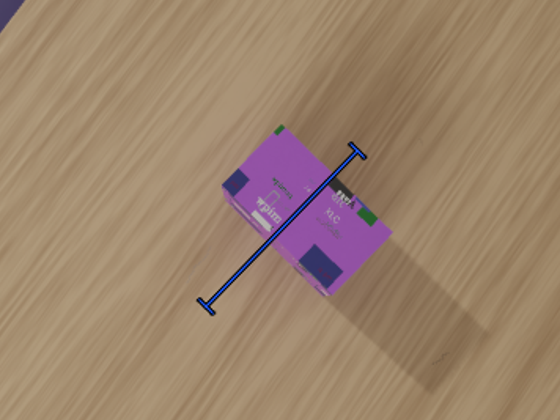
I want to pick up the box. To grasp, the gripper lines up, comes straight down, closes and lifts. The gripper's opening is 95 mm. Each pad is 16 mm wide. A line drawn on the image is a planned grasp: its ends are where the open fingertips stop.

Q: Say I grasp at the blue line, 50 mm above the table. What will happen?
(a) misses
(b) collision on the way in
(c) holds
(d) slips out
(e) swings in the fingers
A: c
